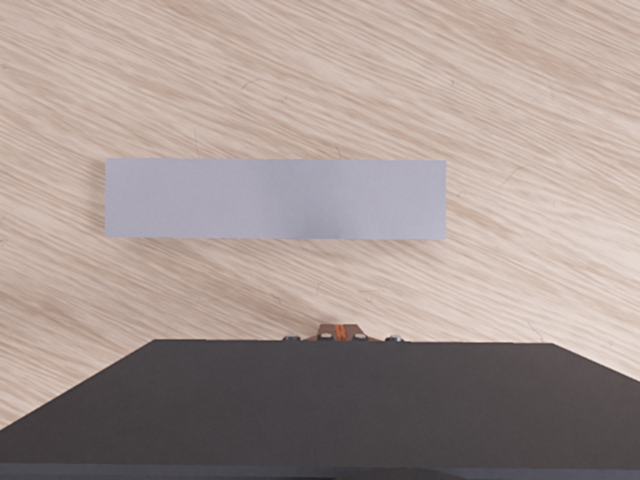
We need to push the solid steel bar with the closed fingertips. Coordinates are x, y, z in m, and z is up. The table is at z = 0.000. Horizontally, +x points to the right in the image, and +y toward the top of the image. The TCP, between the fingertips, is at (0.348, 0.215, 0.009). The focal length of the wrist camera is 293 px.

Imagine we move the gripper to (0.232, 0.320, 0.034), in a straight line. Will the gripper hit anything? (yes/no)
no

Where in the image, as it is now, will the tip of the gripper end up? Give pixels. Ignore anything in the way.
(79, 112)
